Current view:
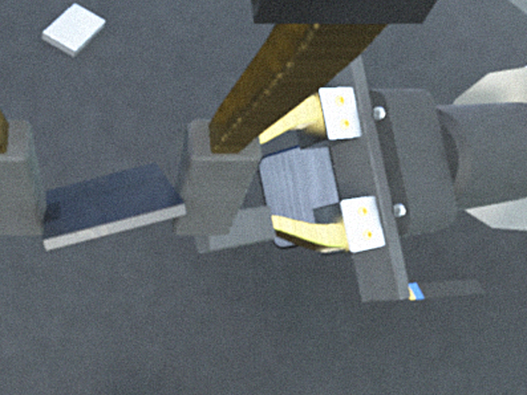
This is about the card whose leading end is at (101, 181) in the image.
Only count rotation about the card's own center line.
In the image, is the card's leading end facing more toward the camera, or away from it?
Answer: Away
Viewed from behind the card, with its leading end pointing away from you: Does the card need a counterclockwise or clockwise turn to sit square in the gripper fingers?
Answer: Clockwise
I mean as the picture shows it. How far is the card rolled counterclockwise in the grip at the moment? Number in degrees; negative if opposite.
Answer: 14
